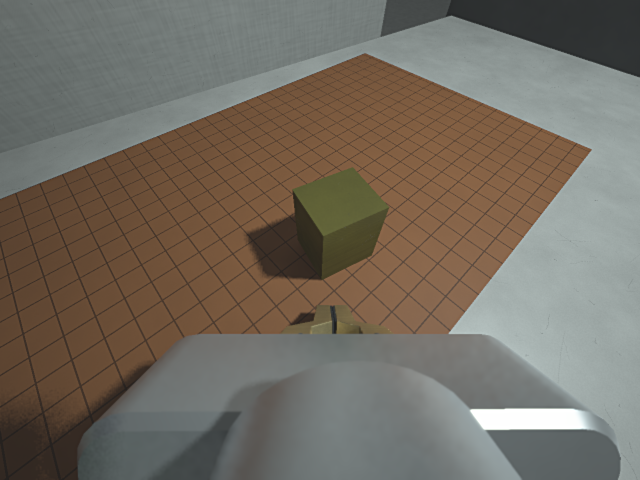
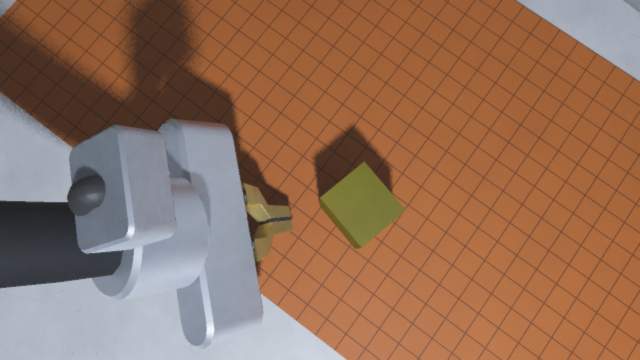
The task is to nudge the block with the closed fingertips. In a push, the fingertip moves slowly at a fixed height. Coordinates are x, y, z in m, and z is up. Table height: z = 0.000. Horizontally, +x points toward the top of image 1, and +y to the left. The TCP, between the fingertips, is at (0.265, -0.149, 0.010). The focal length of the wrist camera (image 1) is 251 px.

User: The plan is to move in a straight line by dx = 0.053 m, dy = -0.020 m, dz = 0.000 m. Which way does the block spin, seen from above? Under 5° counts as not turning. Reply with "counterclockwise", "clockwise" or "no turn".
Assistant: counterclockwise

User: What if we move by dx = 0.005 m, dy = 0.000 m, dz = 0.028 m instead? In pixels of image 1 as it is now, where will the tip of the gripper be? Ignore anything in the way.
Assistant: (334, 291)

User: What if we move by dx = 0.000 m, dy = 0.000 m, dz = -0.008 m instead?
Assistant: (331, 320)

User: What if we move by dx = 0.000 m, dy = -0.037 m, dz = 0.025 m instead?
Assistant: (399, 303)

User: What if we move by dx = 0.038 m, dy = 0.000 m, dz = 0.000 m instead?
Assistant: (330, 264)
